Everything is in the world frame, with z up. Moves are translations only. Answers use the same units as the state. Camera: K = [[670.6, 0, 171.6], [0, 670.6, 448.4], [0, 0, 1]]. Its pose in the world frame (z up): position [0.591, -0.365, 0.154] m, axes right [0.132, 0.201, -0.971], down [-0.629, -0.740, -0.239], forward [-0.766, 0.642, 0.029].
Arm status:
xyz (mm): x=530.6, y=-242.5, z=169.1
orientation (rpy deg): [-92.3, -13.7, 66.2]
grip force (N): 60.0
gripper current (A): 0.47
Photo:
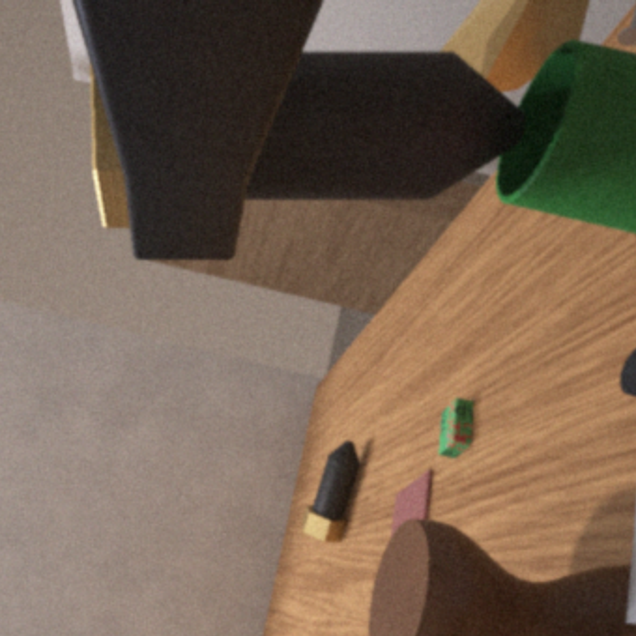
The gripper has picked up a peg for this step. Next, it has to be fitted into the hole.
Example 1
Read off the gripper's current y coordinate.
-242.5 mm
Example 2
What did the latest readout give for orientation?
[-92.3, -13.7, 66.2]
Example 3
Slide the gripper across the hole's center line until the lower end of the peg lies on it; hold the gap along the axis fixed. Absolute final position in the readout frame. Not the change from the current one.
x=532.0, y=-243.1, z=169.1
